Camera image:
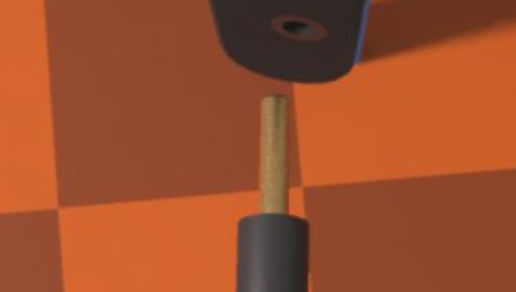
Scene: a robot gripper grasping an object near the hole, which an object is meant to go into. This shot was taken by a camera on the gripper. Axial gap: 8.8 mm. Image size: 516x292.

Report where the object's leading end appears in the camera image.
x=276, y=98
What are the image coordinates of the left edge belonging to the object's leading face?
x=265, y=98
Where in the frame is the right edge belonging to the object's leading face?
x=286, y=99
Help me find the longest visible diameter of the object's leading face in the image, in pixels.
20 px
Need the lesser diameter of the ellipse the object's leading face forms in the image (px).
9 px
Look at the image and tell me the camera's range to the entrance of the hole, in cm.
12.1 cm
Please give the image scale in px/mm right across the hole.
7.5
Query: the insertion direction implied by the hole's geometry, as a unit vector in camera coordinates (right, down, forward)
[0.18, -0.98, 0.05]
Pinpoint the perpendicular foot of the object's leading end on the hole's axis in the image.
x=287, y=91
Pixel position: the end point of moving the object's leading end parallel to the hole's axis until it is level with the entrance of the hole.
x=287, y=37
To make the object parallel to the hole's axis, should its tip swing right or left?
Right
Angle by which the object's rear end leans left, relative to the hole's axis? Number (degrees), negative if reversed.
-9
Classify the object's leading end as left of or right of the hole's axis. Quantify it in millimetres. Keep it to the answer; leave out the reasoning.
Left, 1 mm
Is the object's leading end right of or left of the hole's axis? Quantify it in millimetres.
Left, 1 mm
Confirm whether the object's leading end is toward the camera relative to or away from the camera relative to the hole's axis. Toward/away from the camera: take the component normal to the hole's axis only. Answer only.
Away
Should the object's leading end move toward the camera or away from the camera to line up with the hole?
Toward
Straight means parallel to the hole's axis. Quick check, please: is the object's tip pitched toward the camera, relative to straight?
No
